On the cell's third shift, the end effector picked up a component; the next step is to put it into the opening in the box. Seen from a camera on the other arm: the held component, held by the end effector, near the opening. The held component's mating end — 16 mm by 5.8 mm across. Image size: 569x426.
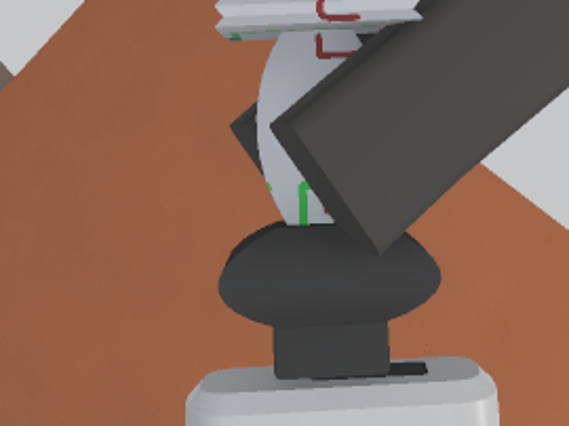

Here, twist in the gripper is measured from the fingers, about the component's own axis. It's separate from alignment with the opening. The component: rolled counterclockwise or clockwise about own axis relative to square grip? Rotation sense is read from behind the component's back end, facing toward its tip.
clockwise
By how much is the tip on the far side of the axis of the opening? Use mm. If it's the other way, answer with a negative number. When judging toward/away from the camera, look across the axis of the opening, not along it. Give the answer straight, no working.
-2.7
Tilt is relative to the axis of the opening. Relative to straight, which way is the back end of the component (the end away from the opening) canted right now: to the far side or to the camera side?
Far side
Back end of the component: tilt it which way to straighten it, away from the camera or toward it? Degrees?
Toward the camera, 2°
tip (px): [332, 371]
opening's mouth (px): [368, 370]
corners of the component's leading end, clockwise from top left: [277, 369], [384, 363], [388, 373], [277, 380]
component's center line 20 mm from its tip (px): [325, 218]
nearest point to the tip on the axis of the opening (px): [368, 363]
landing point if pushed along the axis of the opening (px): [332, 378]
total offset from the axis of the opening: 5.8 mm
